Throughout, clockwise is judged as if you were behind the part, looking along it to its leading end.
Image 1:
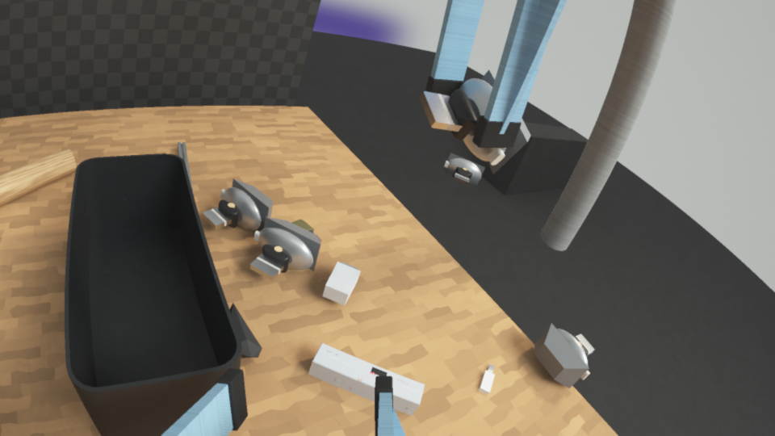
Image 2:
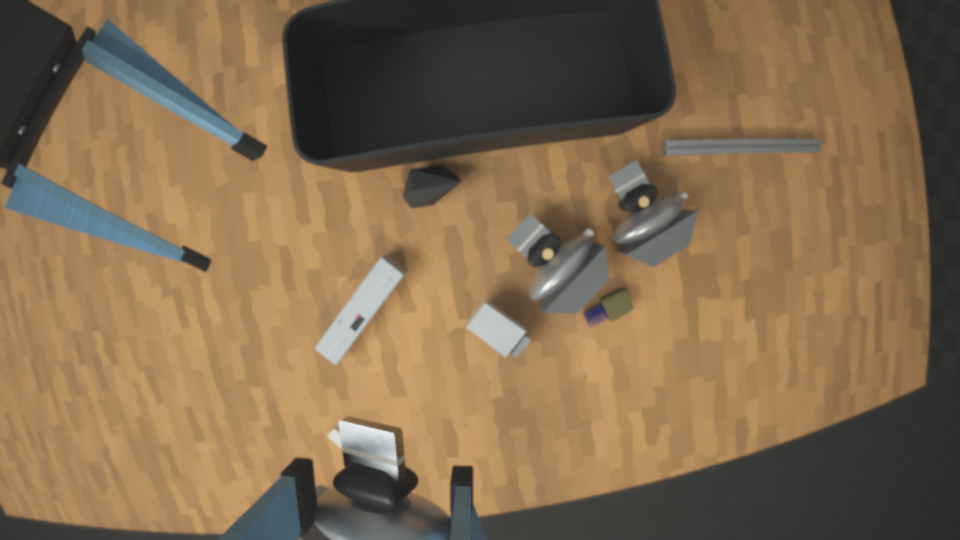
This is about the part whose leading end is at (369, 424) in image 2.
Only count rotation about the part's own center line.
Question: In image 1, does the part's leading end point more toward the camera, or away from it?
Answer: toward
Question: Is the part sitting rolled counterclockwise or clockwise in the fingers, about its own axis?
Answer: counterclockwise
